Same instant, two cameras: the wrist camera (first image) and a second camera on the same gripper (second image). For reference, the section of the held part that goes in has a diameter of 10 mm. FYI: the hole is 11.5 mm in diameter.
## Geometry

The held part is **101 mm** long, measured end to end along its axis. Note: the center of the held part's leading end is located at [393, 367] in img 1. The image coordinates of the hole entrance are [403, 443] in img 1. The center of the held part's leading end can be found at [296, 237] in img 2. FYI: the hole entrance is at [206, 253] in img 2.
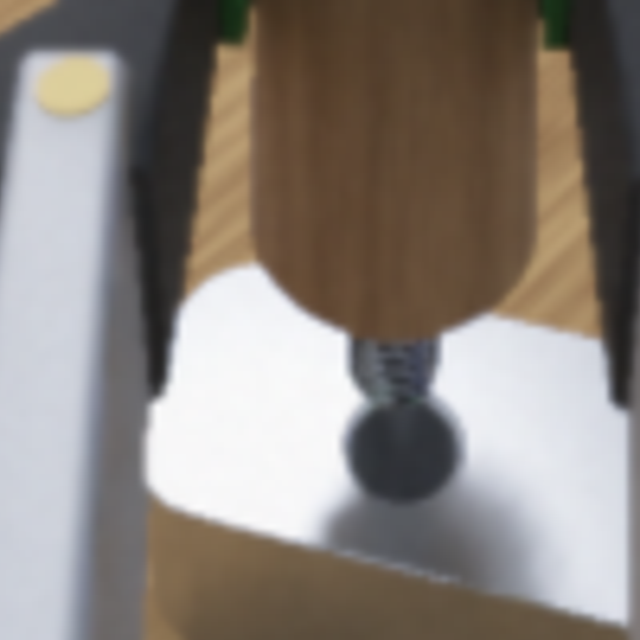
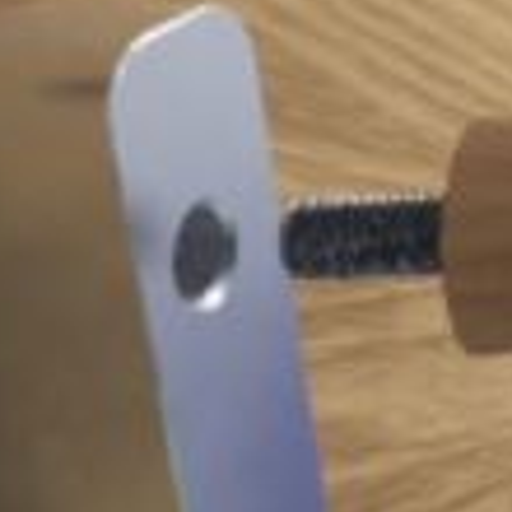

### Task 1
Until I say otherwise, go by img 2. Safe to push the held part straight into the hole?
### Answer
No. Shift the held part 2 mm toward the bottom of the picture. Then slide it straight in.
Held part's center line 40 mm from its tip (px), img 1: [394, 82]
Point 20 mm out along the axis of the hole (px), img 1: [403, 323]
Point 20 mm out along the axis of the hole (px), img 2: [368, 253]
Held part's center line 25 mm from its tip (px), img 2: [503, 233]
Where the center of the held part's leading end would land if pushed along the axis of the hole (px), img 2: [210, 238]
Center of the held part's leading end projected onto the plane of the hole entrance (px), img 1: [393, 430]
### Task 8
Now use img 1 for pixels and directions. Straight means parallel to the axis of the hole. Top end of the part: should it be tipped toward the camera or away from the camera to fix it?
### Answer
toward
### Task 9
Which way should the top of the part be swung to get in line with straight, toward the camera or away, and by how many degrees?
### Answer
Toward the camera, 2.2°
